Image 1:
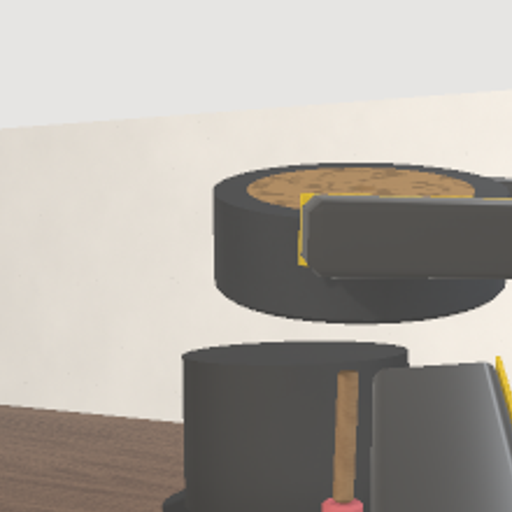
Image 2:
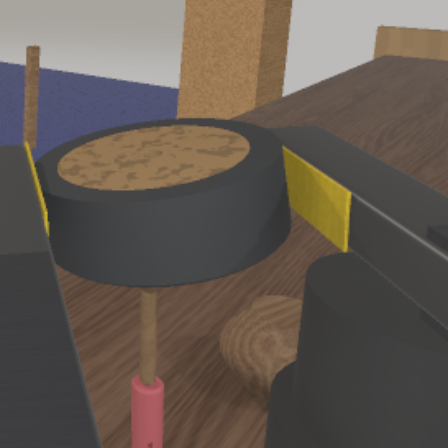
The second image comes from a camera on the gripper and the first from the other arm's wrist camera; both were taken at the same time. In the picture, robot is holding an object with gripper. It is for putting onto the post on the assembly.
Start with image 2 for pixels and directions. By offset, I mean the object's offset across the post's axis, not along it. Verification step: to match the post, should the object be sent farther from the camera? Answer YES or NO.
YES
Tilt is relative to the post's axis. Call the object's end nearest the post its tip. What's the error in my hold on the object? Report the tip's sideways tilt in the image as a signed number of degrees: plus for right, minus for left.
9°
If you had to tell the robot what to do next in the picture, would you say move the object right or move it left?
I'd say move it left.
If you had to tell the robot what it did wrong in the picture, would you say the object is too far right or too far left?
I'd say it's too far right.
